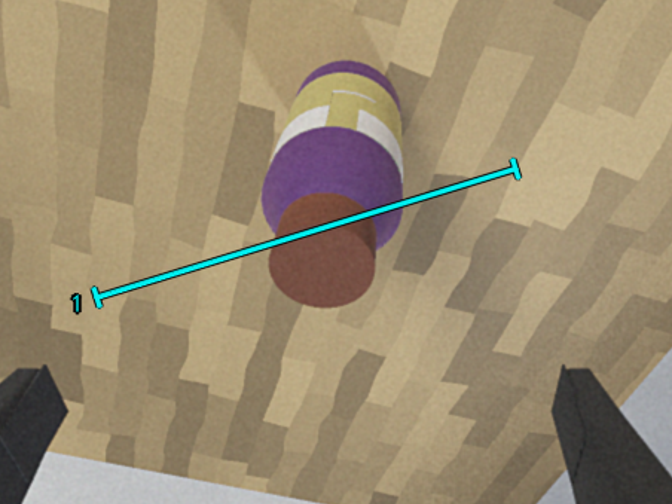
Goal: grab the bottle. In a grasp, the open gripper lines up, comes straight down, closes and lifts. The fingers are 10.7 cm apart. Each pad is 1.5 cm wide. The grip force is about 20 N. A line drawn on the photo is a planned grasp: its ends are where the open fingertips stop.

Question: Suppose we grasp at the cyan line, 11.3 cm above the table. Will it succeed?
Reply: No.
